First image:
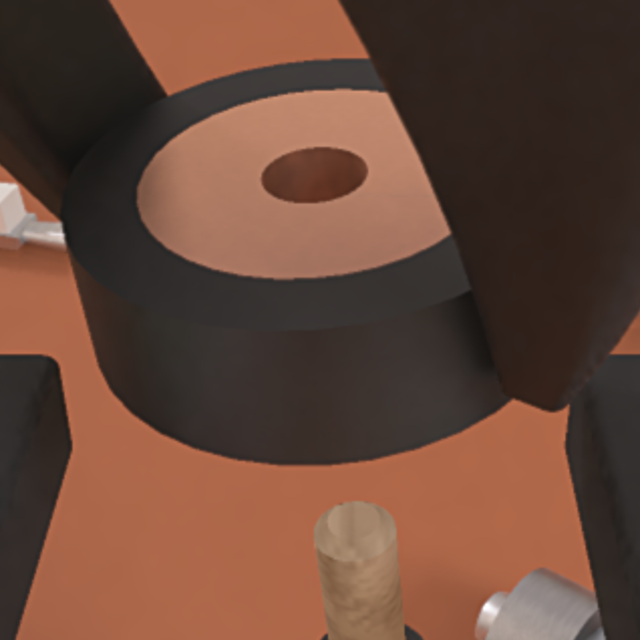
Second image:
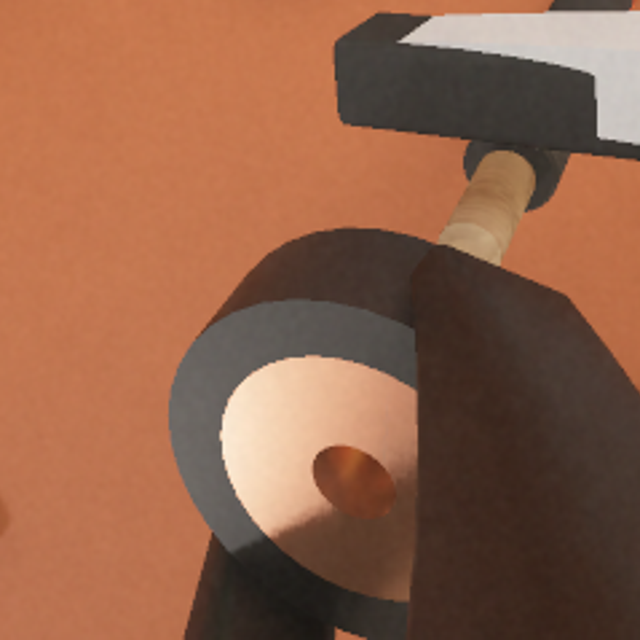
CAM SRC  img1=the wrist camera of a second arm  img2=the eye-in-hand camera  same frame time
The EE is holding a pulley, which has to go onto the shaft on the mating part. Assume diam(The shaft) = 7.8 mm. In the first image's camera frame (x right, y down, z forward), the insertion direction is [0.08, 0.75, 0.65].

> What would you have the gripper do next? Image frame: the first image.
It's lined up and straight, so push it straight on.
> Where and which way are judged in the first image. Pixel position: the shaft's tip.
(353, 520)
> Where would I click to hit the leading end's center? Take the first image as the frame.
(329, 310)
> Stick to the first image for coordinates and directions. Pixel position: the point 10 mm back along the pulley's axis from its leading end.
(317, 205)
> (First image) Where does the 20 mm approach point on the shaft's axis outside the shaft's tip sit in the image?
(334, 354)
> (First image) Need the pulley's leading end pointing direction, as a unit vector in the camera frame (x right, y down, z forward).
[0.07, 0.75, 0.65]
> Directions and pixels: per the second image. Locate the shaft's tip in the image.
(465, 258)
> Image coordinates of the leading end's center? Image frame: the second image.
(398, 391)
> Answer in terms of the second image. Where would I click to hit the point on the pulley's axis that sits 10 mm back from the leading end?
(363, 461)
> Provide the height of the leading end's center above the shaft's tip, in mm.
24.5 mm
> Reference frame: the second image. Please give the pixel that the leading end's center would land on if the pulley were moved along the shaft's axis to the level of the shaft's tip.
(465, 258)
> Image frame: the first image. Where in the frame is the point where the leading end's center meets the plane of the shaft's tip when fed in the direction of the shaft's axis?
(353, 520)
